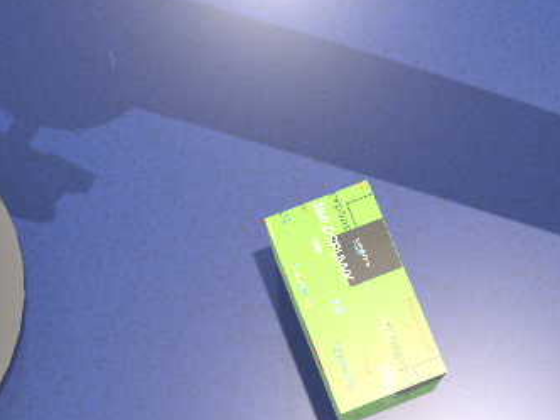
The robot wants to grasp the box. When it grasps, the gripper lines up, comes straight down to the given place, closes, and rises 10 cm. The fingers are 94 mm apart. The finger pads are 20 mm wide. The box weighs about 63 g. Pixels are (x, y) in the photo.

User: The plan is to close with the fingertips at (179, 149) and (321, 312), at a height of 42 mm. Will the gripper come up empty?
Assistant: Yes.
